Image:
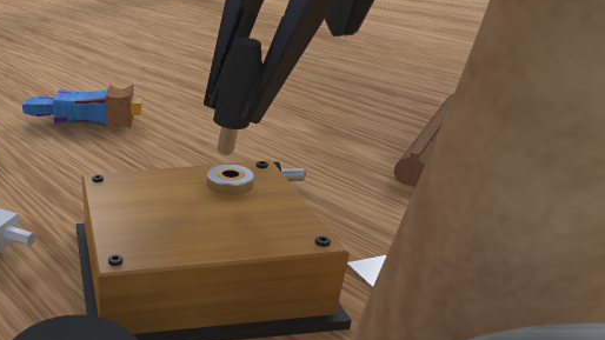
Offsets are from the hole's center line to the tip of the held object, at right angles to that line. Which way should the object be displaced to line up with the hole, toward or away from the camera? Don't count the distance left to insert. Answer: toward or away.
away
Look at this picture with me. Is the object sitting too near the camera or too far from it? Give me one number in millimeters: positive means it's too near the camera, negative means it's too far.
+2 mm
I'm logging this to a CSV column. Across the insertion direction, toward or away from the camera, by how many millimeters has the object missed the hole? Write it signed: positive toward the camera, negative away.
2
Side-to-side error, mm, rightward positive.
-3 mm
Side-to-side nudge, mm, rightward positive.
3 mm
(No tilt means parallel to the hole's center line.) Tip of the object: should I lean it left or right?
Right.
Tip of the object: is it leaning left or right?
Left.
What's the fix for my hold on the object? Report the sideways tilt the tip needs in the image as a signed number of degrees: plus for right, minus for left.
7°
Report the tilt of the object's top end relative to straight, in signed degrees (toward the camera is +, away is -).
+3°
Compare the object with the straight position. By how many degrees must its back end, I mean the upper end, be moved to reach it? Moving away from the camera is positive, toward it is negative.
+3°
